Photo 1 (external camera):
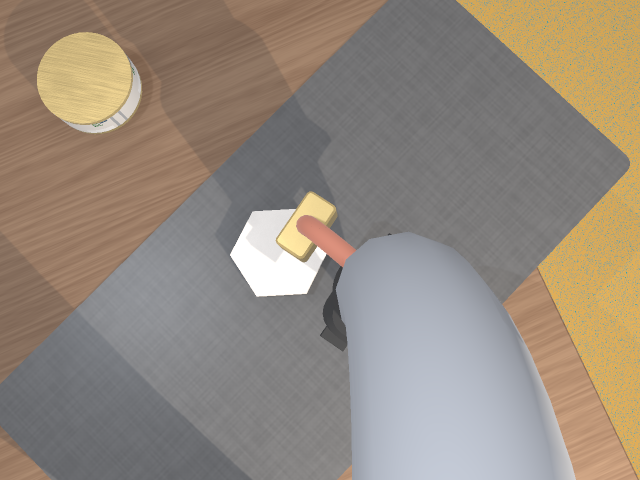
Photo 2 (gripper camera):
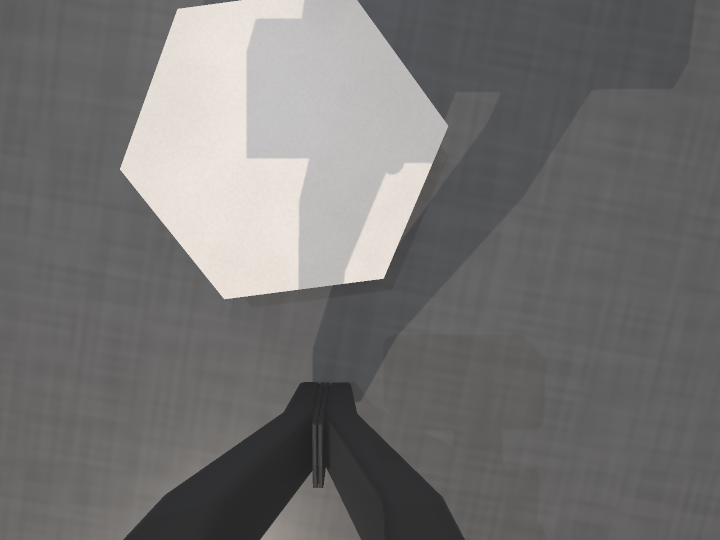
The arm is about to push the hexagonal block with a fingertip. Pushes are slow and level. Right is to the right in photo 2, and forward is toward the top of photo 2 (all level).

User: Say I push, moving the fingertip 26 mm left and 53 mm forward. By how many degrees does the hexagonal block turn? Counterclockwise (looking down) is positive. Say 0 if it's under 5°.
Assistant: -19
